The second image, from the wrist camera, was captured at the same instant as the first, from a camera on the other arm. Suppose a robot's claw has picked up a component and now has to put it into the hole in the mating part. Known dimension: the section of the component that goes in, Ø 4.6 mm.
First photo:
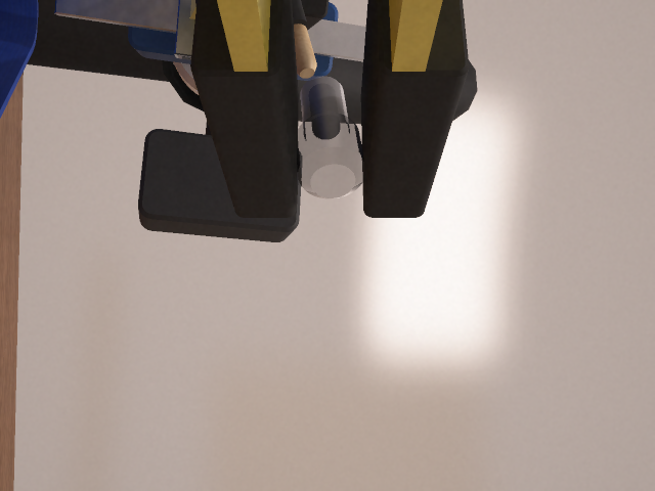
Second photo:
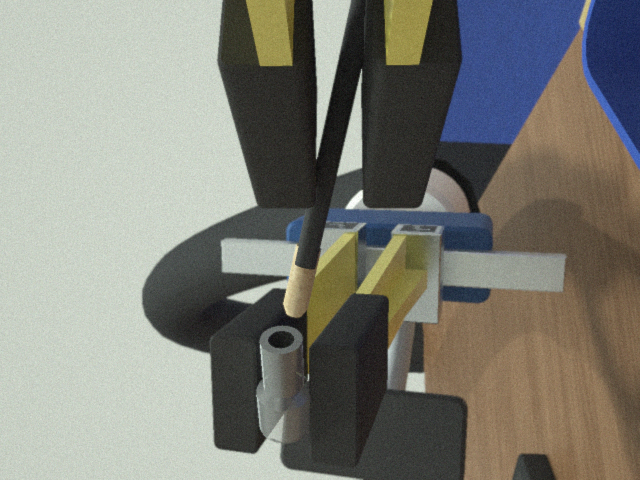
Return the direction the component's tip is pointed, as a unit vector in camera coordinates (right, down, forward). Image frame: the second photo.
[-0.22, 0.94, 0.26]
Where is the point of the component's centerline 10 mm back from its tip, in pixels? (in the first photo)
[295, 32]
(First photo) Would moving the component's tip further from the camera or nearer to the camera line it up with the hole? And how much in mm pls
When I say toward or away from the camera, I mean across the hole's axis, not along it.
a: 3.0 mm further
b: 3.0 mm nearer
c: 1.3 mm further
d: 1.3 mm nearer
c
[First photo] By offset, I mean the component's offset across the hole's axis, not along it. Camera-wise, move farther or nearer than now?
Farther
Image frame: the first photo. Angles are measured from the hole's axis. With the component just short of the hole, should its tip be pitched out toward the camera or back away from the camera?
Out toward the camera
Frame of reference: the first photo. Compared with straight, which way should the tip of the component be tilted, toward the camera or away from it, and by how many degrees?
Toward the camera, 19°
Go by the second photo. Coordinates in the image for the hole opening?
[281, 339]
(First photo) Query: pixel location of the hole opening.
[322, 94]
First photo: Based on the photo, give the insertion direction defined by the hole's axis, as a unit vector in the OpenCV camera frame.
[0.08, 0.73, -0.68]
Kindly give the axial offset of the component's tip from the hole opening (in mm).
5.6
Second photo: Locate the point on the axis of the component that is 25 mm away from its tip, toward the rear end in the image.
[323, 182]
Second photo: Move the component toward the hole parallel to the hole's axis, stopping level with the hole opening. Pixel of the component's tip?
[294, 337]
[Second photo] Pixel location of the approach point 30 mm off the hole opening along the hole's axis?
[272, 197]
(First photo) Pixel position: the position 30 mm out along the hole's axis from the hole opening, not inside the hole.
[311, 14]
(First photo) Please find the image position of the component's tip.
[307, 73]
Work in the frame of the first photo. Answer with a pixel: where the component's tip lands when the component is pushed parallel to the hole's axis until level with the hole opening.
[308, 90]
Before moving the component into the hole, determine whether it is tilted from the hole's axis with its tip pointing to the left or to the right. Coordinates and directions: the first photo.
Right
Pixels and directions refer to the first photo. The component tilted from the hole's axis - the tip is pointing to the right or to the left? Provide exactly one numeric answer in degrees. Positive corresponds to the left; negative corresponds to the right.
-8
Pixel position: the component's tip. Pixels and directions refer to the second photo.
[293, 314]
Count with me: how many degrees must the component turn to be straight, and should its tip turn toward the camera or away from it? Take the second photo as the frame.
15 degrees, away from the camera.
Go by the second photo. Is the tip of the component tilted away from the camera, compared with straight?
No
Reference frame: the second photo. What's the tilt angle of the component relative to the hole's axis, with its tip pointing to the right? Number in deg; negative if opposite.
-15
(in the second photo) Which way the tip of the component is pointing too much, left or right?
It points too much to the left.
